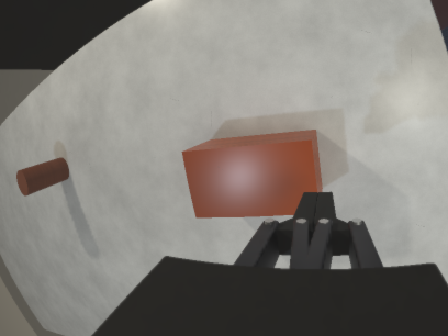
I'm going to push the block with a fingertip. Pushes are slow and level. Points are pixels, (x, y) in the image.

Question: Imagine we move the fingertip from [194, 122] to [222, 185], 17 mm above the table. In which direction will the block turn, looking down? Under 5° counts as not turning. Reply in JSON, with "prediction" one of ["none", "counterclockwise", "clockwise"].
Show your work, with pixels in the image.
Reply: In the image, it goes mostly down.
The center of mass is at [257, 172]. Projected to the push's height, it's at [260, 168].
The push's line passes left of the center of mass.
Pushing down, left of the center of mass, turns it counterclockwise.
Answer: {"prediction": "counterclockwise"}
